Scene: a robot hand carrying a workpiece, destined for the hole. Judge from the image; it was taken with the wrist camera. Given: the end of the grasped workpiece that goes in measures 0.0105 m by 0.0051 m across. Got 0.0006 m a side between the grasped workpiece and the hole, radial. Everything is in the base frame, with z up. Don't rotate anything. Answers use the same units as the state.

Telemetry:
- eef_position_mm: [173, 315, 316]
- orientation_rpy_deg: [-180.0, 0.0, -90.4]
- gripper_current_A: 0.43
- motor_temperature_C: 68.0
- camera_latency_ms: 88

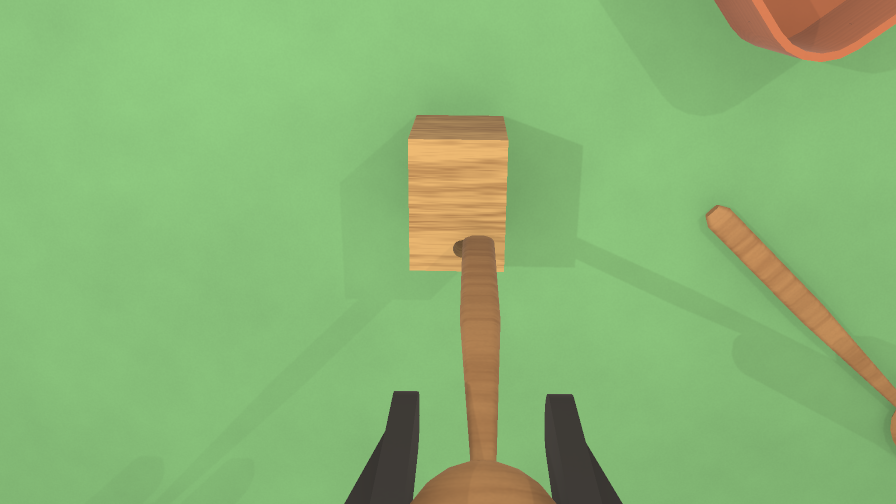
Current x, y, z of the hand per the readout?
[173, 315, 316]
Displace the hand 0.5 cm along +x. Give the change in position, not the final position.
[5, 0, 0]
